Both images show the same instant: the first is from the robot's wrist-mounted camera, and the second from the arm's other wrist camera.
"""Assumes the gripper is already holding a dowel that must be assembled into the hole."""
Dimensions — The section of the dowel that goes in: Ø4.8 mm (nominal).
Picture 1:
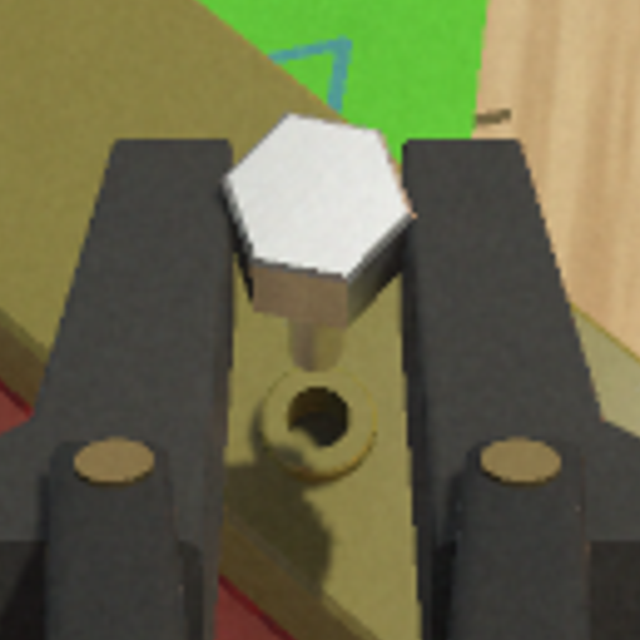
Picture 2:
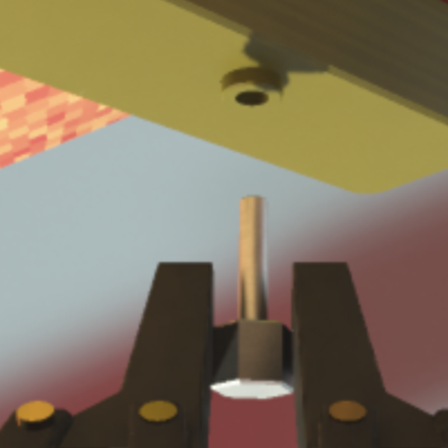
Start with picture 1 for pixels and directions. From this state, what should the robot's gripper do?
It's lined up and straight, so push it straight in.
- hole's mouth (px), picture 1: (318, 417)
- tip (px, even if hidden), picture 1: (315, 347)
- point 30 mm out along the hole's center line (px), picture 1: (318, 301)
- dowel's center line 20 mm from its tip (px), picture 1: (316, 261)
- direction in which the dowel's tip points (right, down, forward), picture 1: [0.00, 0.35, 0.94]
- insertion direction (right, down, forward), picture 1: [0.00, 0.35, 0.94]
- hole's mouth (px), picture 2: (252, 98)
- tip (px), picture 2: (253, 199)
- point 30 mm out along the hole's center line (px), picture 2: (252, 264)
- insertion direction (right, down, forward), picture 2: [0.00, -0.97, 0.23]
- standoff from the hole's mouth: 18 mm
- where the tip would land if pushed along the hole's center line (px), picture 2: (253, 98)
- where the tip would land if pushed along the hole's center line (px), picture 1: (315, 415)
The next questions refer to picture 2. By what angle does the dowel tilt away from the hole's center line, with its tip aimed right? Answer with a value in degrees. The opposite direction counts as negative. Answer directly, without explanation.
+0.3
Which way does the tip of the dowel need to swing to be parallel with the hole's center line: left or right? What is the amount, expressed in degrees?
0.3° left
